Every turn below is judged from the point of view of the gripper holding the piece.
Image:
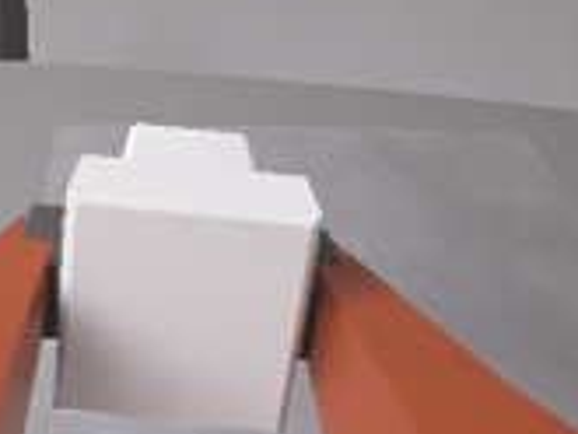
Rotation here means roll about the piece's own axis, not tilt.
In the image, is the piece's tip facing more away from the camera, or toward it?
Away
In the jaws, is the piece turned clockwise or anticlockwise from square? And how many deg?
0.0°
